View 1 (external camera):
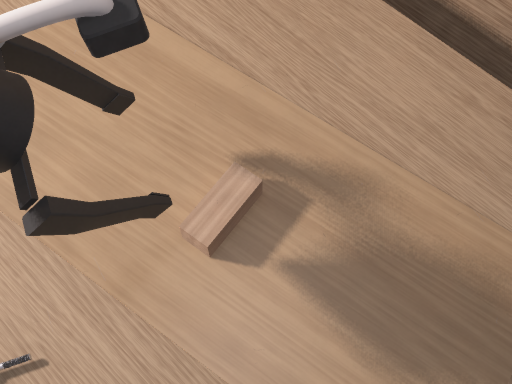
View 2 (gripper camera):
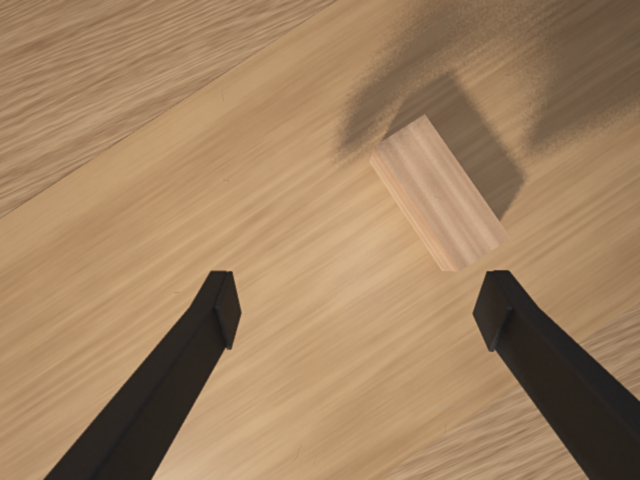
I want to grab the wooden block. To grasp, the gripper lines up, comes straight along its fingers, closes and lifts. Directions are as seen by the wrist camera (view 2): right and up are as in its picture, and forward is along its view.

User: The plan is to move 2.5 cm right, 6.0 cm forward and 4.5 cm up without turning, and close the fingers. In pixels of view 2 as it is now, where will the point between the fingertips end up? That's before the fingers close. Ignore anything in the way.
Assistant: (389, 198)

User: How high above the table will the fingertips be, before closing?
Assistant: 1.3 cm

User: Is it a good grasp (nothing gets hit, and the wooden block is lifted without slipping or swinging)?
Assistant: No.

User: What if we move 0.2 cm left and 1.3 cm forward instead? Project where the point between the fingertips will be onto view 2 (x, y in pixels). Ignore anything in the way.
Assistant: (349, 288)

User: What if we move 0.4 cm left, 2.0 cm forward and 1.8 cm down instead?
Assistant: (343, 324)
